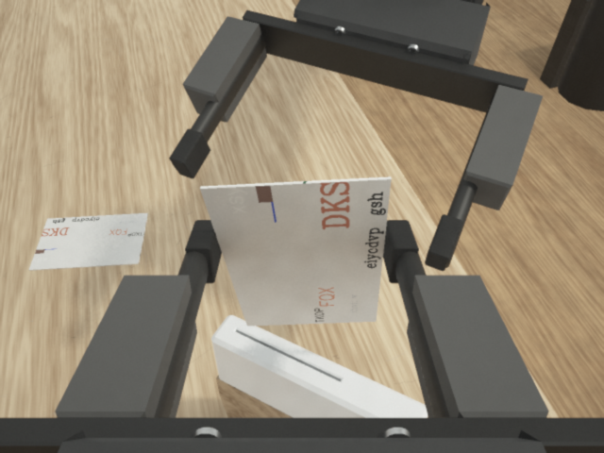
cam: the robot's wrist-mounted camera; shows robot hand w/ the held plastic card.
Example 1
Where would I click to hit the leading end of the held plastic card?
[311, 323]
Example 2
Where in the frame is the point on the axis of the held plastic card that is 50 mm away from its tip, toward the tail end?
[303, 255]
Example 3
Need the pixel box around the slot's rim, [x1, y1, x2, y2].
[236, 329, 339, 380]
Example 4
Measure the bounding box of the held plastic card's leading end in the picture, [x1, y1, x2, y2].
[250, 319, 372, 326]
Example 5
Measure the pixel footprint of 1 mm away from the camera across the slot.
2.0
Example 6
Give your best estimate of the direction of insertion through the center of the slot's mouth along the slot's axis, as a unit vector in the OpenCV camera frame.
[-0.02, 0.70, 0.71]
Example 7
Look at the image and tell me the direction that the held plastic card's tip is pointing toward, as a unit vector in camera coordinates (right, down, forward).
[0.07, 0.61, 0.79]
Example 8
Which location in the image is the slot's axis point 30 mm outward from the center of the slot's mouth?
[286, 316]
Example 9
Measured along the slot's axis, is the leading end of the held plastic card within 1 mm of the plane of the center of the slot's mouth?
No
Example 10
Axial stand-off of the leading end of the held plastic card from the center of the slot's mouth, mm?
25.5 mm
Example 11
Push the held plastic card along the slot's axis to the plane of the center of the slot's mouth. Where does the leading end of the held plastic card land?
[309, 354]
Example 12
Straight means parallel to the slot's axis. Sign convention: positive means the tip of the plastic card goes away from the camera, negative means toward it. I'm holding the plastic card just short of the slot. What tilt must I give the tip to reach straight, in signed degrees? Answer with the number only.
-7
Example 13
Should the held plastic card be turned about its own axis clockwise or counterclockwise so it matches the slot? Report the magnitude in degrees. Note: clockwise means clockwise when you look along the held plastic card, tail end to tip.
Clockwise, 27°
